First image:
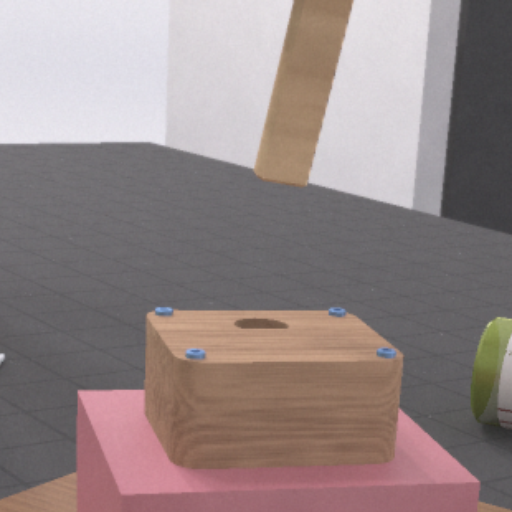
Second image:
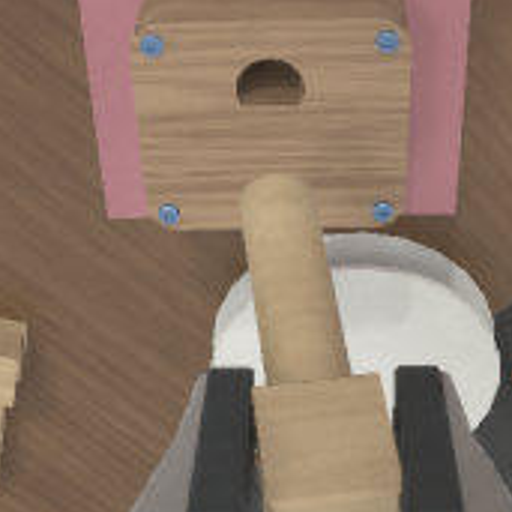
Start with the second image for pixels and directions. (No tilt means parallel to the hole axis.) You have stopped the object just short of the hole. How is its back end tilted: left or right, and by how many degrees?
Right, 9°

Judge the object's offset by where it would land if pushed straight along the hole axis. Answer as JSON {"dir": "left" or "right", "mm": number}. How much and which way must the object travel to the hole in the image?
{"dir": "left", "mm": 2.7}

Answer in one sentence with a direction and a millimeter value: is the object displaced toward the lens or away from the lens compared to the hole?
It is displaced 1.8 mm away from the lens.

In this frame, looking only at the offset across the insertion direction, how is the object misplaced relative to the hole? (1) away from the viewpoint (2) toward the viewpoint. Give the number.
1

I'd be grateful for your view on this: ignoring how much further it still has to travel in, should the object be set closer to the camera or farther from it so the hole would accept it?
closer

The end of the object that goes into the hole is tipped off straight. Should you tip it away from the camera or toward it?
away

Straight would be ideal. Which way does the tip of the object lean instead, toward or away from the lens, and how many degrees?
Toward the lens, 9°
